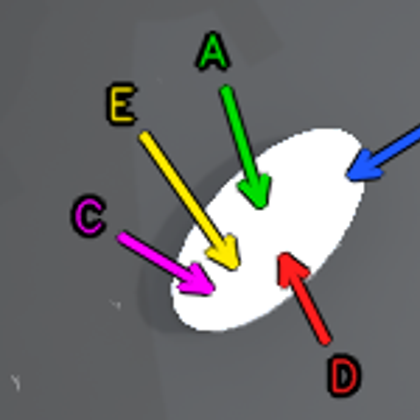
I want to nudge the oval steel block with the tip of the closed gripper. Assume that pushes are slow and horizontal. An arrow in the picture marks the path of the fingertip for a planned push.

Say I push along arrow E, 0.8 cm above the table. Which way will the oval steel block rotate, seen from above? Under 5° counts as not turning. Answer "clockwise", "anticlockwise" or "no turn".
anticlockwise
